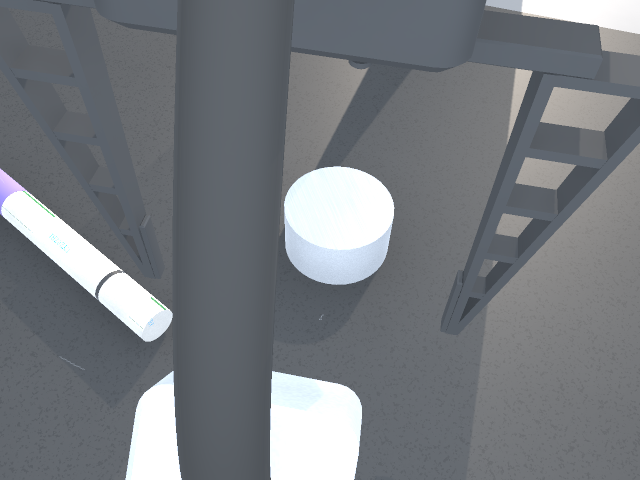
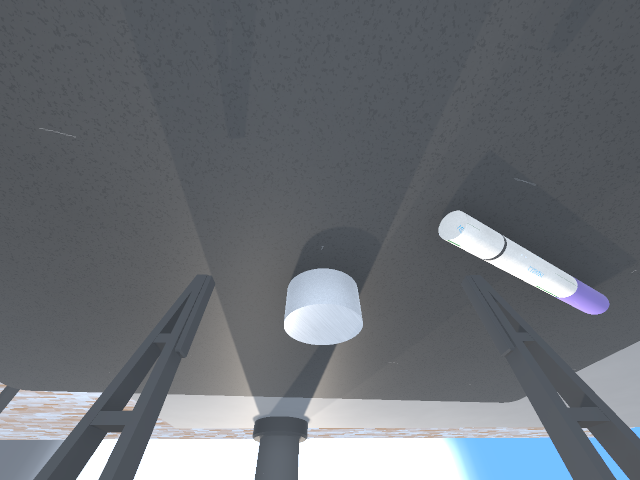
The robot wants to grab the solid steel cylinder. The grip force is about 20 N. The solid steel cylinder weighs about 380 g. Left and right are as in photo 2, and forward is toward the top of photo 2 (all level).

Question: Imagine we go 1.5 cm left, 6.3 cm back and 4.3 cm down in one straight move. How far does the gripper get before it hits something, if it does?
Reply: About 6.7 cm
